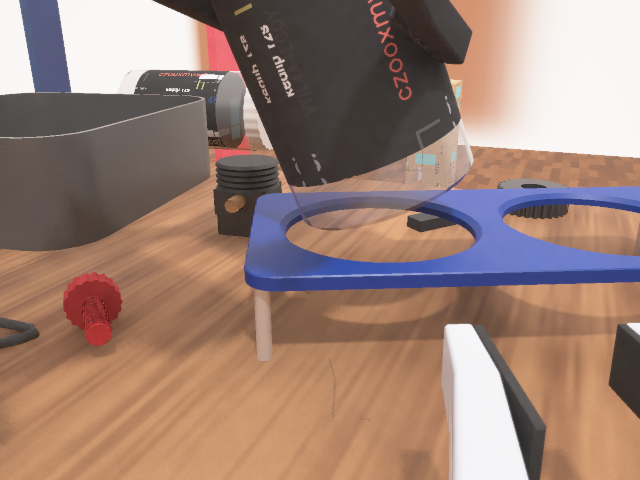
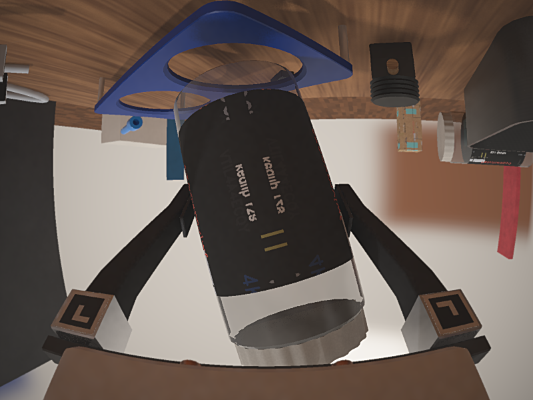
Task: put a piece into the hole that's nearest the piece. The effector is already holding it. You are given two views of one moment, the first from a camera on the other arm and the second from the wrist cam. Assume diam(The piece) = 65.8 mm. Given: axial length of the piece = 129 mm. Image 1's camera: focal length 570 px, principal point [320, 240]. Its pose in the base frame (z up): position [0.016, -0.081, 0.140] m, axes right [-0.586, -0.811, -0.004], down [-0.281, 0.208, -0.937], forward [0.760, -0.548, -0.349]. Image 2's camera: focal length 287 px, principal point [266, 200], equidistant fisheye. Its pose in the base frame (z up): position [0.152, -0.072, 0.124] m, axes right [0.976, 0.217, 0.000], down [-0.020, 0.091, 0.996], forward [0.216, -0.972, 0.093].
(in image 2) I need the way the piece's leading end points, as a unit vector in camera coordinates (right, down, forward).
[-0.27, -0.95, 0.15]
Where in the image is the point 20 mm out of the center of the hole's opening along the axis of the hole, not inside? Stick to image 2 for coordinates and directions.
[234, 109]
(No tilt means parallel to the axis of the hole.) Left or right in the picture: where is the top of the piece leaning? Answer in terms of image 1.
Left
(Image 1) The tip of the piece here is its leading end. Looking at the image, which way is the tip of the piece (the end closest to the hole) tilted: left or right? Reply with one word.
right
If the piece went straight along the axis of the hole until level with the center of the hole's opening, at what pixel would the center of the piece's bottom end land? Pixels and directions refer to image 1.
[385, 221]
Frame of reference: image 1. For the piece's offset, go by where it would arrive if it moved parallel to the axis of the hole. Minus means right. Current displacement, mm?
-2.3 mm
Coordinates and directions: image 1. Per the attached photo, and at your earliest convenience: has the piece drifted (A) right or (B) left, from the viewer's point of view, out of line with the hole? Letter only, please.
A
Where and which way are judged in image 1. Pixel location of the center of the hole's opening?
[379, 224]
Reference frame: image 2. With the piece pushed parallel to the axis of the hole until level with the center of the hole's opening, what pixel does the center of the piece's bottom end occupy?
[235, 75]
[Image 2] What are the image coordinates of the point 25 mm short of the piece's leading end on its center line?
[246, 138]
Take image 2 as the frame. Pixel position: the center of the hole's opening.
[234, 73]
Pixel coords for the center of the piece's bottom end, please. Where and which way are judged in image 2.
[234, 97]
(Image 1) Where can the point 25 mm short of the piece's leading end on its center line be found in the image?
[363, 127]
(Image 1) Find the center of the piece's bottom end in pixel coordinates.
[386, 190]
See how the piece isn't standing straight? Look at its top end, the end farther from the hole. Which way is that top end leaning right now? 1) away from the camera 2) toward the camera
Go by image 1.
2
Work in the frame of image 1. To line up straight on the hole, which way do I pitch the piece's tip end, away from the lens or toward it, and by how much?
Toward the lens, 3°
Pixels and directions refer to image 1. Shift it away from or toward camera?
Toward
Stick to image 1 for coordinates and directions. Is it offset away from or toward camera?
Away
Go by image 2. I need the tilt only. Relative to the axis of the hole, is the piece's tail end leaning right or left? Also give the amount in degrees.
14° right
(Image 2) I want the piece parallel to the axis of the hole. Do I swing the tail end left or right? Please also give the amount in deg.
14° left
